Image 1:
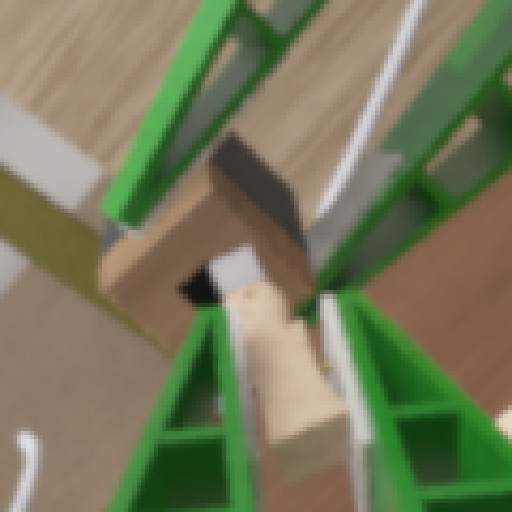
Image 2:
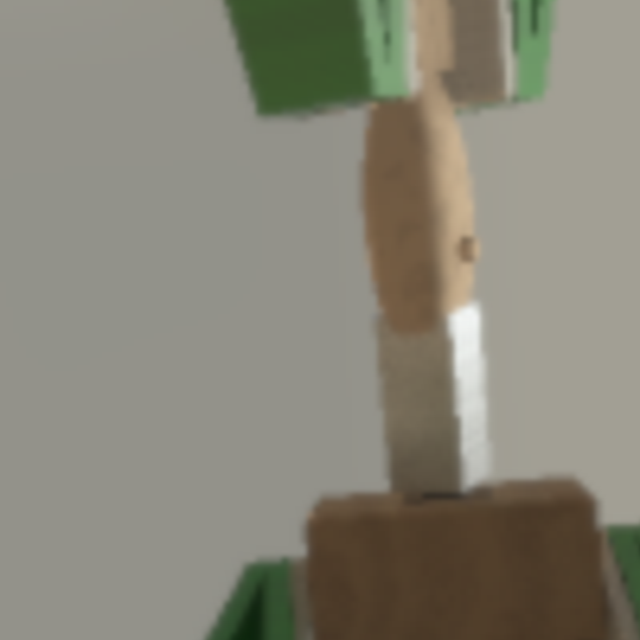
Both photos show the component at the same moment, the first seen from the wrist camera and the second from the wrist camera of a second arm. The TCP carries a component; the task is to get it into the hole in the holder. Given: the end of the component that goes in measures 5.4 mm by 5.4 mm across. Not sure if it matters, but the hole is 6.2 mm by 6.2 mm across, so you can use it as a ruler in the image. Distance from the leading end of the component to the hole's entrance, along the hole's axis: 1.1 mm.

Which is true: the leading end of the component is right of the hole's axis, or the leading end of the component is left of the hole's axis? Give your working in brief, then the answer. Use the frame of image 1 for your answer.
Tip at (237, 272), hole at (208, 289)
Gap along the axis ≈ 1.1 mm
Pushed straight in, it lands at (236, 269)
Its miss has a component of 29.8 px right
Scale that way ≈ 7.94 px/mm
Offset = 29.8 / 7.94 = 3.8 mm
Answer: Right
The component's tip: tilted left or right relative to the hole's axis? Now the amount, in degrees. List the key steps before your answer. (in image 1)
Tip at (237, 272)
50 mm back along its center line: (317, 445)
If it were straight, that would be at (264, 487)
The difference has a component of 56.7 px right
At about 10.57 px/mm, that's 56.7 / 10.57 = 5.4 mm
Its tail end leans asin(5.4 / 50) = 6° that way, so its tip points left
Answer: 6 deg left
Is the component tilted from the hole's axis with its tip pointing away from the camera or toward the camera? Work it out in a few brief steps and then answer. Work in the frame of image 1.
Tip at (237, 272)
50 mm back along its center line: (317, 445)
If it were straight, that would be at (264, 487)
The difference has a component of 33.9 px toward the camera
At about 8.96 px/mm, that's 33.9 / 8.96 = 3.8 mm
Its tail end leans asin(3.8 / 50) = 4° that way, so its tip points away from the camera
Answer: Away
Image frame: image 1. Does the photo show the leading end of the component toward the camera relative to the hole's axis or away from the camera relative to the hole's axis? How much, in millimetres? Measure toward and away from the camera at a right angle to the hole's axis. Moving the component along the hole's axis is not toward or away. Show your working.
Image 1: tip at (237, 272), hole at (208, 289)
Image 2: tip at (440, 484), hole at (447, 495)
Let g be the gap along the axis, d the offset away from image 1's camera, and s the offset to the right in image 1
s ≈ 3.8 mm
In image 1 it looks -1.8 mm out along the axis: 0.42 g + 0.91 d - 0.02 s = -1.8
In image 2 it looks 0.8 mm out along the axis: 1.0 g + 0.05 d - 0.06 s = 0.8
Solving: g = 1.1 mm, d = -2.4 mm
Answer: 2.4 mm toward
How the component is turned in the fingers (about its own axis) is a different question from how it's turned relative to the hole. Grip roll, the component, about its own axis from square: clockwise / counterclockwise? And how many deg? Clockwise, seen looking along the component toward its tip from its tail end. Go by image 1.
18 deg counterclockwise
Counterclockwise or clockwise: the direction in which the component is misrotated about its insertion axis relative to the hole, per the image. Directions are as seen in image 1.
clockwise
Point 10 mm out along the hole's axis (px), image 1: (211, 324)
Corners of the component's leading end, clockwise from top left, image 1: (208, 263), (248, 245), (265, 281), (226, 300)
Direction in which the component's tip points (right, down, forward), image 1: [-0.11, -0.40, 0.91]
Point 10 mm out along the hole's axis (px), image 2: (437, 352)
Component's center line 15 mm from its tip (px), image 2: (422, 263)
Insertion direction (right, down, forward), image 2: [0.09, 0.98, 0.18]
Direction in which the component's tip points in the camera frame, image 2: [0.10, 0.95, 0.31]
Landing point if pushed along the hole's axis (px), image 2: (441, 500)
